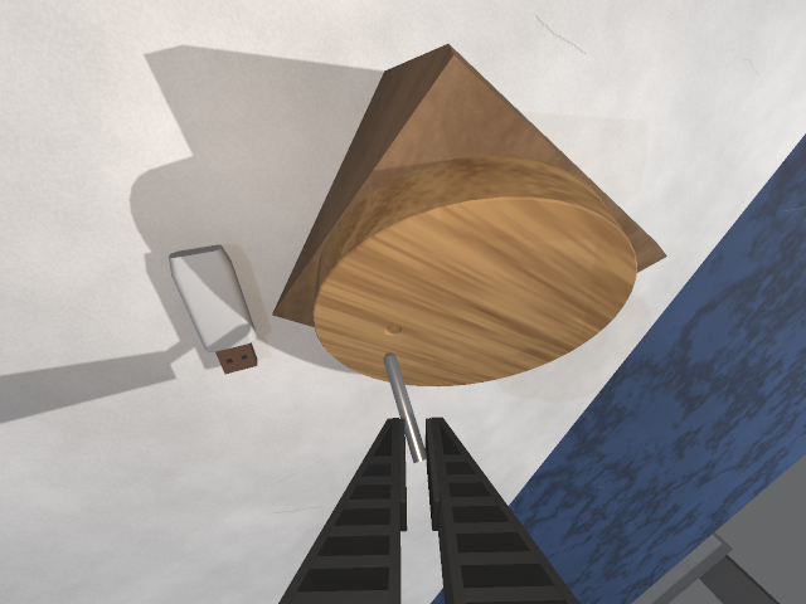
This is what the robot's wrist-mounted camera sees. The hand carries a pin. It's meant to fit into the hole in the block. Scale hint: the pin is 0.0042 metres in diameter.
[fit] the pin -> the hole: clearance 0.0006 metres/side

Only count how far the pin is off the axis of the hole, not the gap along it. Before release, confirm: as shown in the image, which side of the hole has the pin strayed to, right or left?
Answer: Left

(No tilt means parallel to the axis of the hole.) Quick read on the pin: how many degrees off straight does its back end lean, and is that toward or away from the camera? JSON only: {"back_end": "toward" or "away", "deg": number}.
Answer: {"back_end": "away", "deg": 12}

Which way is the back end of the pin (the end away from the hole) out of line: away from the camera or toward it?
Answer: Away from the camera

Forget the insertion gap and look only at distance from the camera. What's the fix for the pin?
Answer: Move it away from the camera.

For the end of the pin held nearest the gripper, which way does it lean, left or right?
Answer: right
